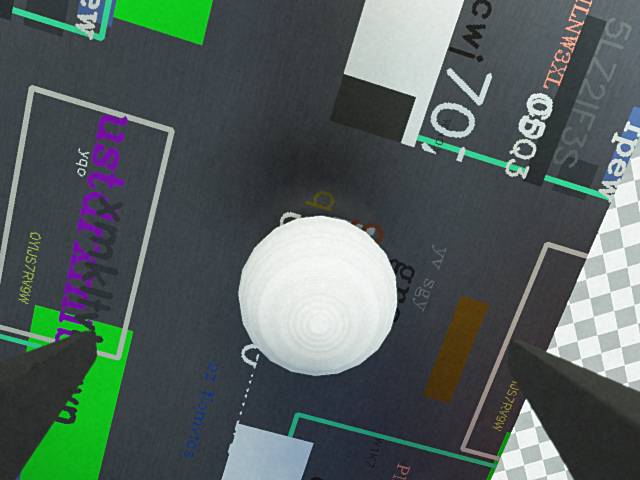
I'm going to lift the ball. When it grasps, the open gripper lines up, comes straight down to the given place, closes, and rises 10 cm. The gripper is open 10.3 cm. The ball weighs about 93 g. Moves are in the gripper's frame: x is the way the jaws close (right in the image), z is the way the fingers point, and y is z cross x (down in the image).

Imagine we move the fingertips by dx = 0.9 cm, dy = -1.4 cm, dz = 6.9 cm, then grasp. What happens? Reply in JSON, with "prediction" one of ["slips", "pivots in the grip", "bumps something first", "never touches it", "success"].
{"prediction": "never touches it"}

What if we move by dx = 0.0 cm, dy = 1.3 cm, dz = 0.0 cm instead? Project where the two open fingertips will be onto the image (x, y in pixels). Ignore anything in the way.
(99, 389) and (503, 397)
